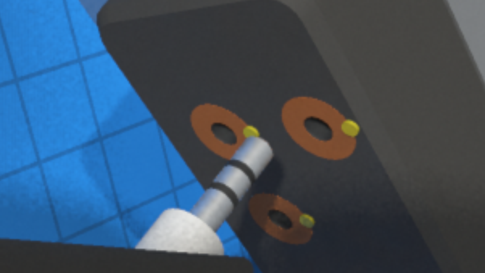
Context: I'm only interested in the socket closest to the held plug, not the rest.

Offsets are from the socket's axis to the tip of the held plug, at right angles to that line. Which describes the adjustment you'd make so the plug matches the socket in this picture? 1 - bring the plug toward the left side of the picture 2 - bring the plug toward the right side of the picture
2
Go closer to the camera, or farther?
Farther.
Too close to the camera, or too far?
Too close.
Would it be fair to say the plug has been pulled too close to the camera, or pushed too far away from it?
pulled
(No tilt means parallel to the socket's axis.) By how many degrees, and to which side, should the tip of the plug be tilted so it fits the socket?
2° to the left
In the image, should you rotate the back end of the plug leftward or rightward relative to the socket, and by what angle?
Rightward, 2°
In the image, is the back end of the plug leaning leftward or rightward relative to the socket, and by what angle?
Leftward, 2°
